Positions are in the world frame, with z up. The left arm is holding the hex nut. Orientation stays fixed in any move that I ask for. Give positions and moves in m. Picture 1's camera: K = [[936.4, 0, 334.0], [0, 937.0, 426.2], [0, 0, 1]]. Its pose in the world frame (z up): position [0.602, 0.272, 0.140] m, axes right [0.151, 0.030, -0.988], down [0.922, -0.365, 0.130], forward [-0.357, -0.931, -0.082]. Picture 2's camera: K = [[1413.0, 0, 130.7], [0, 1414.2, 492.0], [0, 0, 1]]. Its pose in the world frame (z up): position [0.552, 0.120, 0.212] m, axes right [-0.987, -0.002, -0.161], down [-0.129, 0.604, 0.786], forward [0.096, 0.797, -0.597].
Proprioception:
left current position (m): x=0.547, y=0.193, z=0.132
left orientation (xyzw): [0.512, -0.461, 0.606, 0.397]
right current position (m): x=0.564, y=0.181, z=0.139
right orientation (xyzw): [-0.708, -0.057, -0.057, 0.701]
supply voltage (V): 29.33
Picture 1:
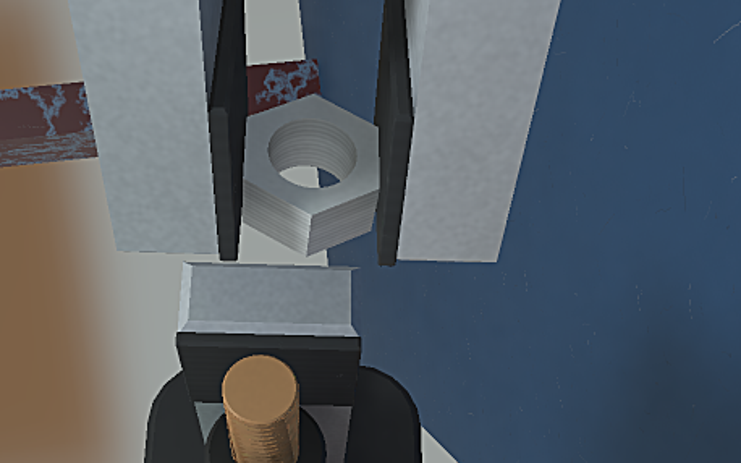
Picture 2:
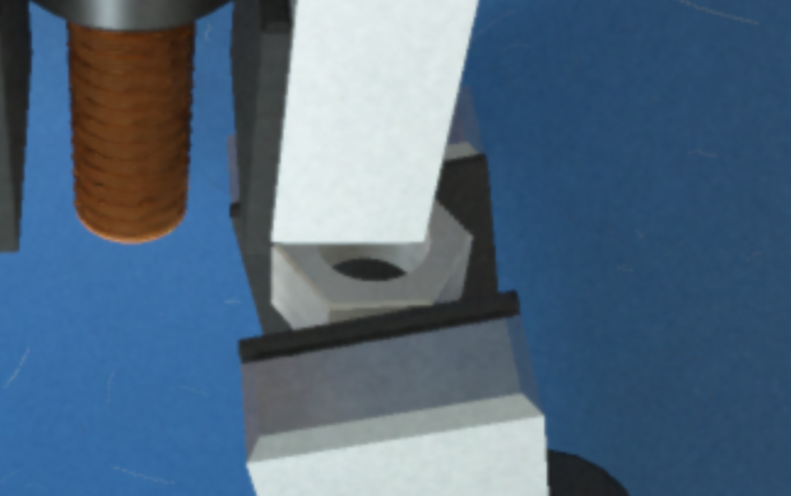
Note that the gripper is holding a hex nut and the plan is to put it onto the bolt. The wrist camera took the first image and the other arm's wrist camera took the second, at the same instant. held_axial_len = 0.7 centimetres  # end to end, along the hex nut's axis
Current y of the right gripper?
0.181 m
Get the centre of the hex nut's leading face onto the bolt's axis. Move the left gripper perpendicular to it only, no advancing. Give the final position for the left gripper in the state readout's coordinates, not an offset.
x=0.564, y=0.193, z=0.139
